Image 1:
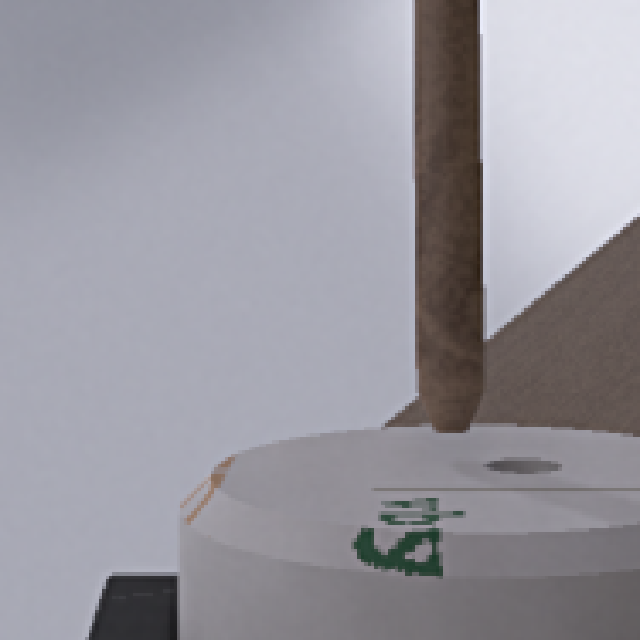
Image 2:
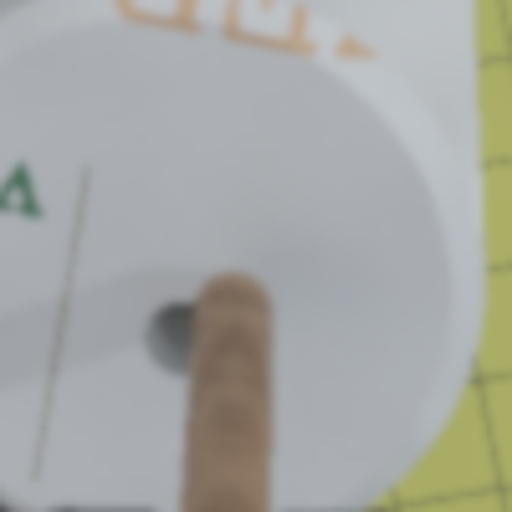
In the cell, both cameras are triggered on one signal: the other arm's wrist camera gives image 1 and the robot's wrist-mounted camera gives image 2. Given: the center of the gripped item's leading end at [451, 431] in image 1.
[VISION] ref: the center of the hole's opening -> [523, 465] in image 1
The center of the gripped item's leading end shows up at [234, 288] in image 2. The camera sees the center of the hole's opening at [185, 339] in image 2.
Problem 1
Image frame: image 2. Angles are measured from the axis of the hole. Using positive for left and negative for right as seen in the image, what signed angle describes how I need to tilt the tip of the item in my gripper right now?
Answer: -3°

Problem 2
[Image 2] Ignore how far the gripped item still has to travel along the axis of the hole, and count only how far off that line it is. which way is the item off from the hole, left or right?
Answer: right

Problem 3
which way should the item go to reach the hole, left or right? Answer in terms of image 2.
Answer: left
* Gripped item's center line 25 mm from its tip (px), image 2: [226, 492]
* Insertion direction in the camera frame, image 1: [0.00, 1.00, -0.06]
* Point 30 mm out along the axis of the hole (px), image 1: [521, 12]
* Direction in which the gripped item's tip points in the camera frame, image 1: [0.01, 0.99, -0.12]
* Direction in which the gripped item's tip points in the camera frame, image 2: [0.06, -0.19, 0.98]
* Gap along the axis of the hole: 0.0018 m

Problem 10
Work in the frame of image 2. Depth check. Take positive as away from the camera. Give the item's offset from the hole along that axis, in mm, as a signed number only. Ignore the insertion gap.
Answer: -4.7

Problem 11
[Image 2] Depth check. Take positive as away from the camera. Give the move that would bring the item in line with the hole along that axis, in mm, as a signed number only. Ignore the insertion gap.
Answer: +4.7
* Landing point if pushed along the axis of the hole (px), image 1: [451, 458]
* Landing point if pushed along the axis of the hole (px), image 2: [236, 276]
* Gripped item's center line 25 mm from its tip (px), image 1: [447, 62]
